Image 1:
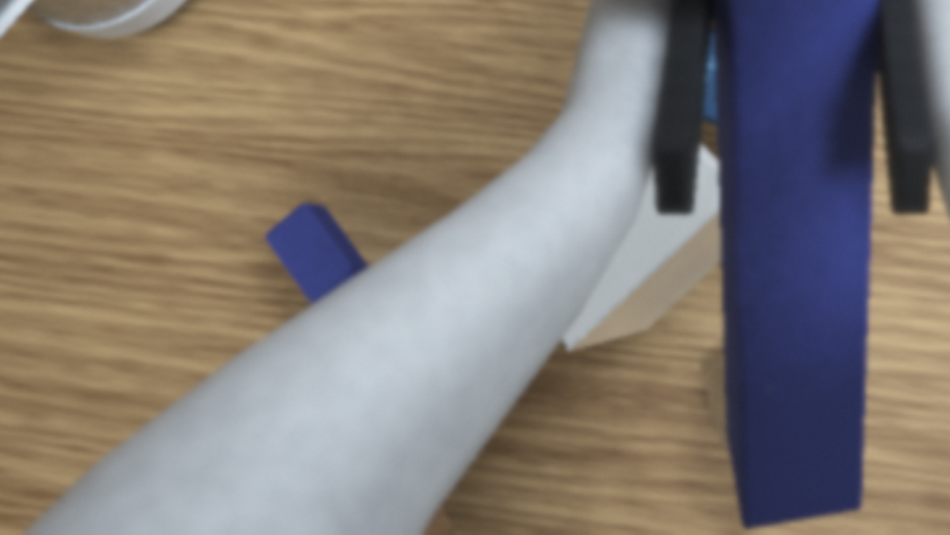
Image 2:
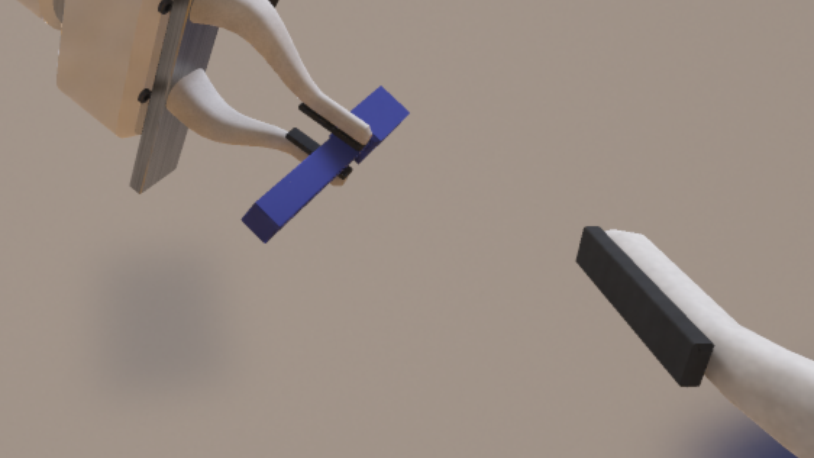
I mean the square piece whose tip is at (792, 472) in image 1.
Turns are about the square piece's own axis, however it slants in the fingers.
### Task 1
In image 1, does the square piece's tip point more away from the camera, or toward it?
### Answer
Away
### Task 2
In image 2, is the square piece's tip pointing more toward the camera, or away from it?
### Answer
Toward
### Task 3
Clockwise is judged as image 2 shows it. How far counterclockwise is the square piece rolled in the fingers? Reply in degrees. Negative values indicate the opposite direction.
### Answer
-11
